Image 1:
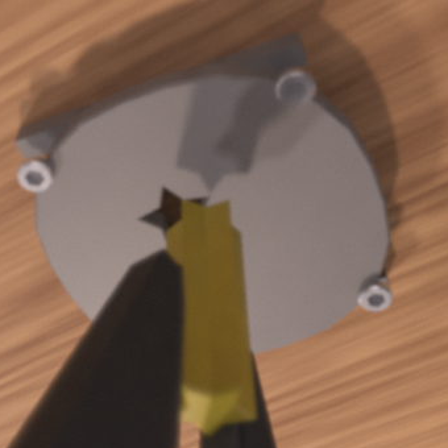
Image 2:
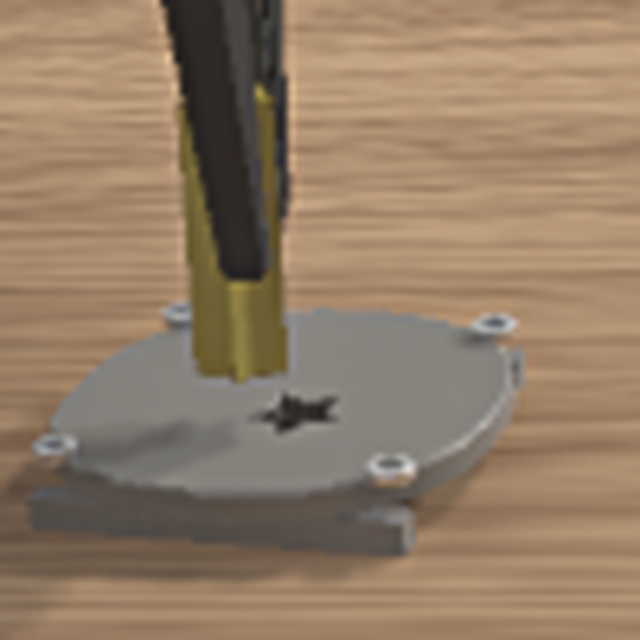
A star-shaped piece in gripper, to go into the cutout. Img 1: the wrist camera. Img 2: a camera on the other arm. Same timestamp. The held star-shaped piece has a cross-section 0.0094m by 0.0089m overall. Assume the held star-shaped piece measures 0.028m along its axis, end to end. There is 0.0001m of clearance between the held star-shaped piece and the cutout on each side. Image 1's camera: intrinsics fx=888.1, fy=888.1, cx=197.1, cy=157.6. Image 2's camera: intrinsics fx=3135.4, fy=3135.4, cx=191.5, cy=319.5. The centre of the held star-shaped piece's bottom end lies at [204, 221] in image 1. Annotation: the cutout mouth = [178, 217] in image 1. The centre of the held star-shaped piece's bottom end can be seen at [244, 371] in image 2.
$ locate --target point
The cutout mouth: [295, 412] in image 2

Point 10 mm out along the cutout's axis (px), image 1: [175, 266]
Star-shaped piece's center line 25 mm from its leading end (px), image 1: [209, 387]
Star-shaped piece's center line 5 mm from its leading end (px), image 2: [241, 323]
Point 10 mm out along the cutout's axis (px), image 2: [286, 319]
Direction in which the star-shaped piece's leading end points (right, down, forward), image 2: [0.07, 0.96, 0.27]
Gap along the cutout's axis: 4.9 mm
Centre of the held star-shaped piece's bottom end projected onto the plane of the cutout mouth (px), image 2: [249, 417]
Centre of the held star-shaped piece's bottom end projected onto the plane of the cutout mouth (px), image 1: [204, 198]
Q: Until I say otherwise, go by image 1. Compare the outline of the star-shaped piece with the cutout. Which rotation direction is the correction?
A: Clockwise
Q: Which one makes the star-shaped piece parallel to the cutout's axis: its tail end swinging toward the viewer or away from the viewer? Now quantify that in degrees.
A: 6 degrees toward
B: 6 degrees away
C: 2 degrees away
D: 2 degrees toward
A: A
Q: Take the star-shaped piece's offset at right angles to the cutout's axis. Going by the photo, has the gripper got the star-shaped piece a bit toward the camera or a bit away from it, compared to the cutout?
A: A bit toward the camera, 3.2 mm.
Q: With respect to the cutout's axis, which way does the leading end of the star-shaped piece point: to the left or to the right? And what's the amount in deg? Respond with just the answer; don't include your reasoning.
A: Left, 2 degrees
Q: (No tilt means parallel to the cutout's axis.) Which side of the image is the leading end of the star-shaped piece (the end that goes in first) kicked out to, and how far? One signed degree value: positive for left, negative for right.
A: 2°
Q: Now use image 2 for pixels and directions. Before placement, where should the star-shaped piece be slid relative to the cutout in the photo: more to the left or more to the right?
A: It should be slid more to the right.
